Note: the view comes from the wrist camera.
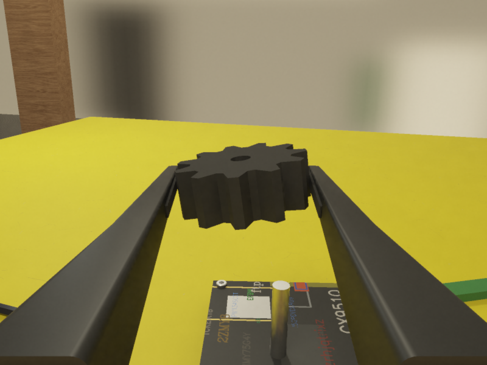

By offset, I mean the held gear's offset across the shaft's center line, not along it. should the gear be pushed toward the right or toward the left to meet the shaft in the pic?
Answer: toward the right
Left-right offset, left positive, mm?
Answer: 15.9 mm
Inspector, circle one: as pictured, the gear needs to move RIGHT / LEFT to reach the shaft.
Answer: Right
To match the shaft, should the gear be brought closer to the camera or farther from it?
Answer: Farther
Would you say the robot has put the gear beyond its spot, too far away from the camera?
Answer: No
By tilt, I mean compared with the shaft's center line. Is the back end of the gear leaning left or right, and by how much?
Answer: Left, 8°
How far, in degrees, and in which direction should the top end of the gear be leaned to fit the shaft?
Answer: 8° to the right
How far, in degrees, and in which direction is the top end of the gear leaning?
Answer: 8° to the left
